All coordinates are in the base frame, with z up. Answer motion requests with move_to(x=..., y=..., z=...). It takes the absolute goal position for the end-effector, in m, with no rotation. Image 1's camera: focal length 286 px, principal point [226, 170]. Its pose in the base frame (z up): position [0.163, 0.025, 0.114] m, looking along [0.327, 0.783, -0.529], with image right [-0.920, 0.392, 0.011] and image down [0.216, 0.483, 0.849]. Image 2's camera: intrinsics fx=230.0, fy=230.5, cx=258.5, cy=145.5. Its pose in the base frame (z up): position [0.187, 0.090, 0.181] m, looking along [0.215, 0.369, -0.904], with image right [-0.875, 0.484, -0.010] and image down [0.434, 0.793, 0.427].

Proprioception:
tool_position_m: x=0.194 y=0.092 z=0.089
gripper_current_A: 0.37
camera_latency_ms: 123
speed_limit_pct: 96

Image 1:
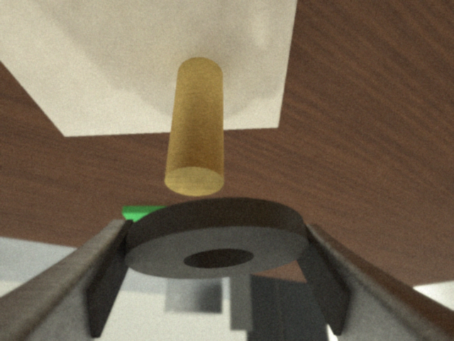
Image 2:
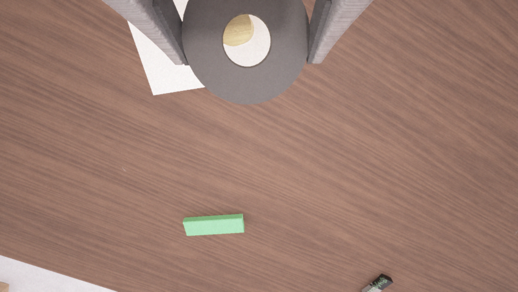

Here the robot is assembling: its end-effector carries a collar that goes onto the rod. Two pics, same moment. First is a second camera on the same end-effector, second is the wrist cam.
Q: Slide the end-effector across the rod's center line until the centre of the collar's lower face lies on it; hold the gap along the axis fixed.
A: move_to(x=0.197, y=0.084, z=0.089)
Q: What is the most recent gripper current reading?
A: 0.37 A
